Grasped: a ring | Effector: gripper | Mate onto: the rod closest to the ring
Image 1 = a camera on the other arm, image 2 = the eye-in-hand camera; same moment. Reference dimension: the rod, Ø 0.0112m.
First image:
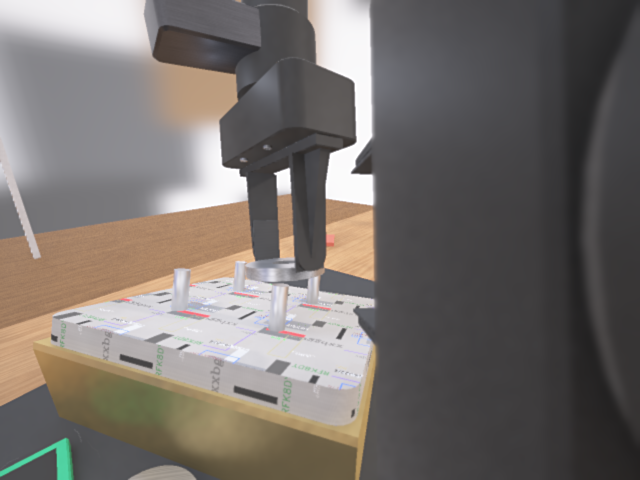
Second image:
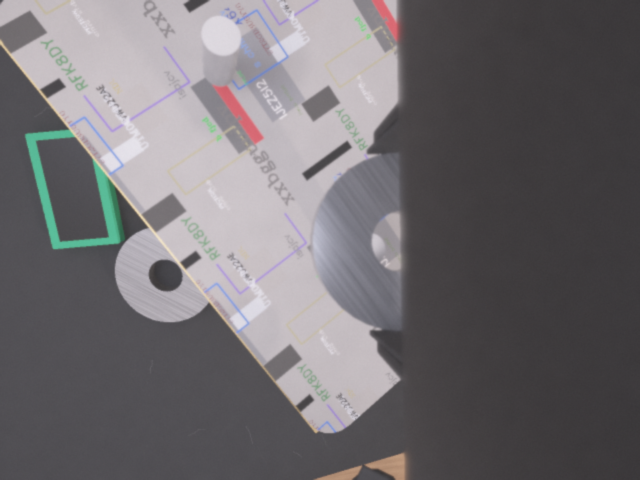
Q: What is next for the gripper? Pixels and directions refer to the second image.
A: Tilt the ring's tail end 2° toward the bottom of the picture and 8° away from the viewer, pivoting on its leading end. Move the ring 3.9 mm toward the bottom of the picture and 4.6 mm toward the viewer. Then push it straight on.
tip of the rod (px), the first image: (280,285)
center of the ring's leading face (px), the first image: (285,273)
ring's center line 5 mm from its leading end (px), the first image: (285,266)
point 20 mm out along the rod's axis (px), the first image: (283,254)
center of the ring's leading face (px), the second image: (393,241)
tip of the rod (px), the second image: (369,250)
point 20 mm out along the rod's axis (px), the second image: (396,255)
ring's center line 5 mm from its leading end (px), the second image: (398,241)
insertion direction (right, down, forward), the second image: [-0.26, -0.05, 0.96]
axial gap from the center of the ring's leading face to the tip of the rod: 6.9 mm
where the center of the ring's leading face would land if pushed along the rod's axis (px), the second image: (384,240)
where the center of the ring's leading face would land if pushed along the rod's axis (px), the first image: (285,283)
